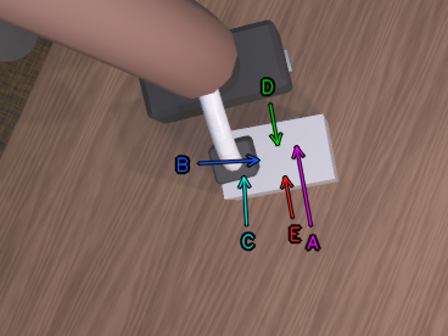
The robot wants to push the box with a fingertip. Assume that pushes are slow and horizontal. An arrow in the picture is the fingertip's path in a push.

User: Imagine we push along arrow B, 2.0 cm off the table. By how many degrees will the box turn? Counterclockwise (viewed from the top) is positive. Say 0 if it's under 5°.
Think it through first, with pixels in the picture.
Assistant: The push goes from (199, 163) to (258, 160).
In the picture, it goes mostly right.
The center of mass is at (278, 158).
The push's line passes through the center of mass.
Pushing right, through the center of mass, slides it with almost no turn.
Answer: 0
